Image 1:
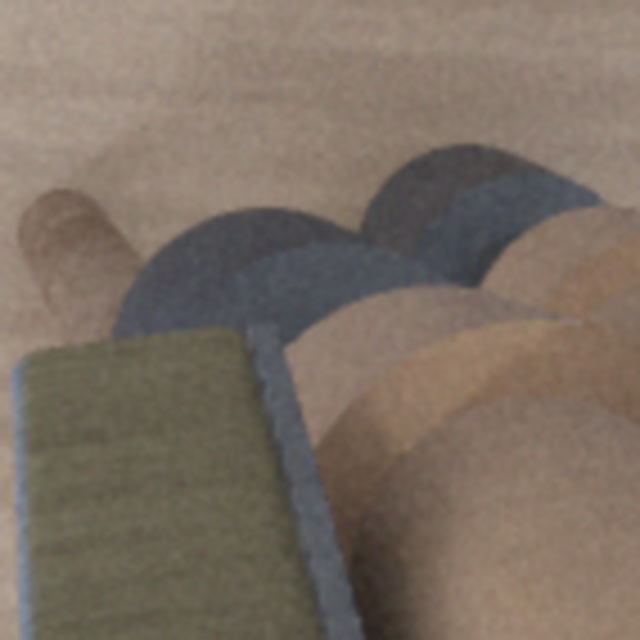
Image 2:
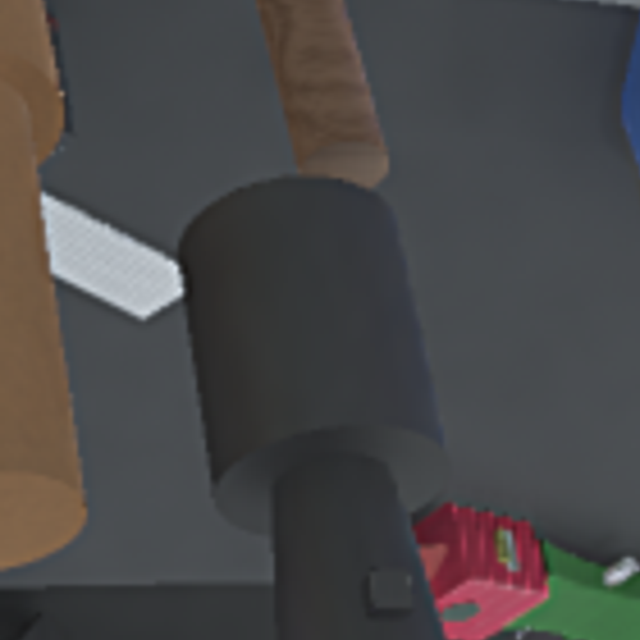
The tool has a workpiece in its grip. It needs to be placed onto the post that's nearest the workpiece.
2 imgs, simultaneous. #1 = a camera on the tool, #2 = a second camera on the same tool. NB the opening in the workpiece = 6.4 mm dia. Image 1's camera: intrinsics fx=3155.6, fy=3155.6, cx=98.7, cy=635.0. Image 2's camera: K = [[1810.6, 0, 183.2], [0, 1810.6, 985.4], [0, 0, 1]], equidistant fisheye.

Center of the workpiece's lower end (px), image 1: [262, 364]
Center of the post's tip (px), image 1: [154, 376]
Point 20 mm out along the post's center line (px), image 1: [205, 457]
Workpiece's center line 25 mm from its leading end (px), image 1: [366, 447]
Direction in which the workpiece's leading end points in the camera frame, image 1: [-0.11, -0.21, 0.97]
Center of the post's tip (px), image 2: [344, 169]
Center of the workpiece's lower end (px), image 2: [287, 240]
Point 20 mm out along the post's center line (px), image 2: [406, 421]
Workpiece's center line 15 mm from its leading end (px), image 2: [324, 438]
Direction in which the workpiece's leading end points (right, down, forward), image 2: [-0.12, -0.97, 0.21]
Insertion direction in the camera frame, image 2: [-0.15, -0.96, 0.24]
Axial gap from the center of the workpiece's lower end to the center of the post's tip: 4.9 mm
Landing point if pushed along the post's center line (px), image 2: [274, 182]
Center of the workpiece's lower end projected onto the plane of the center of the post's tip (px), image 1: [248, 347]
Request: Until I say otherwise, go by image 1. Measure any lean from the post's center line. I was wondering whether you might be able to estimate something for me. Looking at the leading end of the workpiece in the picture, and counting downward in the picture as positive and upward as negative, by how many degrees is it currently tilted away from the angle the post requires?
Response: +2°
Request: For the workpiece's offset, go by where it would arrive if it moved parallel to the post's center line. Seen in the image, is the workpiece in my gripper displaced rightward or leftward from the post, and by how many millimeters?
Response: Rightward, 4.4 mm
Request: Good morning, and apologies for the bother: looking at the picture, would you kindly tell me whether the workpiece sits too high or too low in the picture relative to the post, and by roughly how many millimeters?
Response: Too high, by 1.3 mm
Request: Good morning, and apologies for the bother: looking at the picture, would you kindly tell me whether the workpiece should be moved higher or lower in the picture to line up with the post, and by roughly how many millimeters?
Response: Lower, by 1.3 mm
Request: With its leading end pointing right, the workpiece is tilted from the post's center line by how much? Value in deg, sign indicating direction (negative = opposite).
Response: -1
